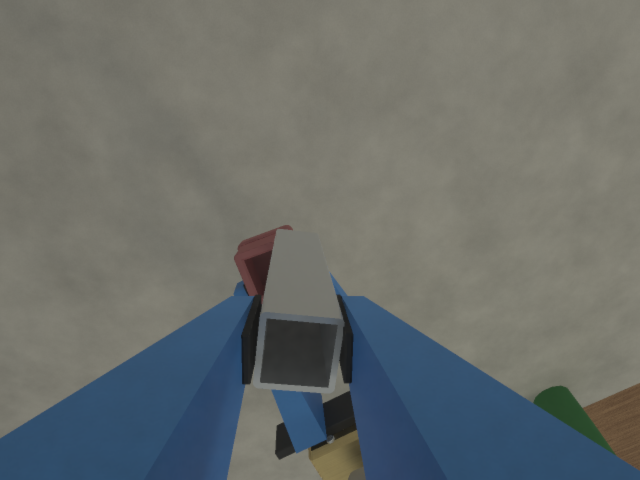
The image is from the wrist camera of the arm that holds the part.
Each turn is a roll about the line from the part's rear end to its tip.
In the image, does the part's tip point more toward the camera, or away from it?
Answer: Away
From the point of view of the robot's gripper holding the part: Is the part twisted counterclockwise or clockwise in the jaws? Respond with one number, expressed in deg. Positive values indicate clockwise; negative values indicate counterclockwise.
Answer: +6
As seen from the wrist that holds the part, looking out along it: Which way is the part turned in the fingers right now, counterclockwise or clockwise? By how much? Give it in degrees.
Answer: Clockwise, 6 degrees
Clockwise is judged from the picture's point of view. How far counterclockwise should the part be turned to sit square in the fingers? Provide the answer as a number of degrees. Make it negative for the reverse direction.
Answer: +6
